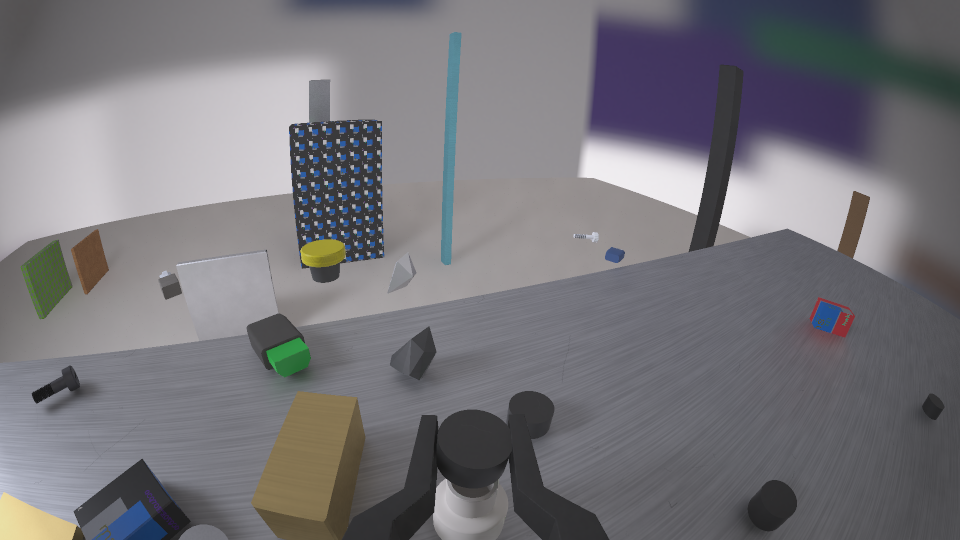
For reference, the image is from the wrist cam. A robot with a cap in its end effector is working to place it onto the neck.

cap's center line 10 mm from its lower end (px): (475, 440)
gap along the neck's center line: 10.0 mm

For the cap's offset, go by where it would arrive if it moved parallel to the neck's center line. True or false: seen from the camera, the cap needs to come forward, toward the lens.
True
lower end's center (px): (470, 459)
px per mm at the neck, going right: 3.1
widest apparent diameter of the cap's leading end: 71 px
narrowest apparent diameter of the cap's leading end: 56 px
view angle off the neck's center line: 32.3°
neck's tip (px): (472, 479)
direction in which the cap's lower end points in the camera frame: [-0.13, 0.89, 0.44]

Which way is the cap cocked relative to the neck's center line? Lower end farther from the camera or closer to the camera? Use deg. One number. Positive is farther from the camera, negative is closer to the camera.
2.3
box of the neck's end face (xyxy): [445, 459, 499, 501]
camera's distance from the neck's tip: 12.5 cm
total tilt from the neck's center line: 4.9°
